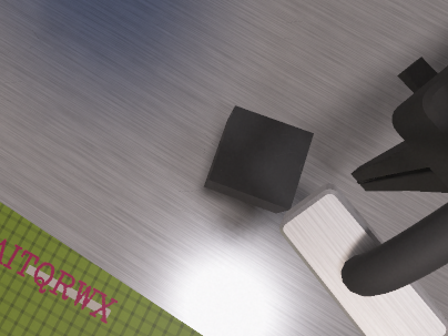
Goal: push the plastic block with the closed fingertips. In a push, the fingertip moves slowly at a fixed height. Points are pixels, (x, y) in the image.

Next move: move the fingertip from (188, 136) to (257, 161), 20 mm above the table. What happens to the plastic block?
It slides along with almost no turn.

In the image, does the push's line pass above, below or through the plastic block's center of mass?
Through it

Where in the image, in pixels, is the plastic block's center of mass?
(256, 161)

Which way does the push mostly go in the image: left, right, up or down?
right
